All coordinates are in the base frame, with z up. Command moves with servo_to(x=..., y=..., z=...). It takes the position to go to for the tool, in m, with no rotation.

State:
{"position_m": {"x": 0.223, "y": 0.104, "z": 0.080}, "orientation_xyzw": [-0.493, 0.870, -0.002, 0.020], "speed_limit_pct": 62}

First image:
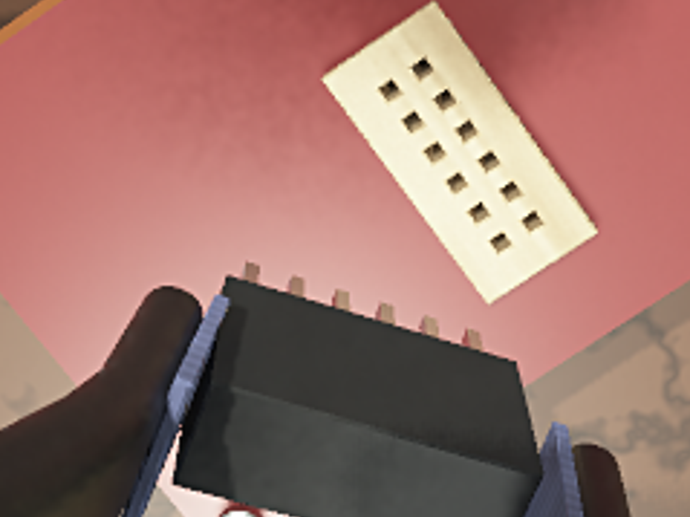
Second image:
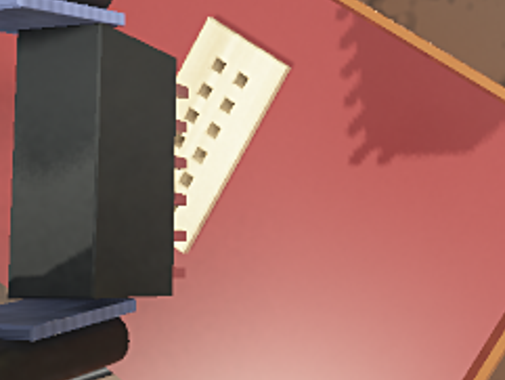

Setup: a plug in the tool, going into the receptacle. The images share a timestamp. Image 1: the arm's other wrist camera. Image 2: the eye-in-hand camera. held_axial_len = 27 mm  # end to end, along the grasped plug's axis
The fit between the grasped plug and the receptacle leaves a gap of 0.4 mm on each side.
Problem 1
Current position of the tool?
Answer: {"x": 0.223, "y": 0.104, "z": 0.080}

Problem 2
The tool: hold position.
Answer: servo_to(x=0.223, y=0.104, z=0.080)
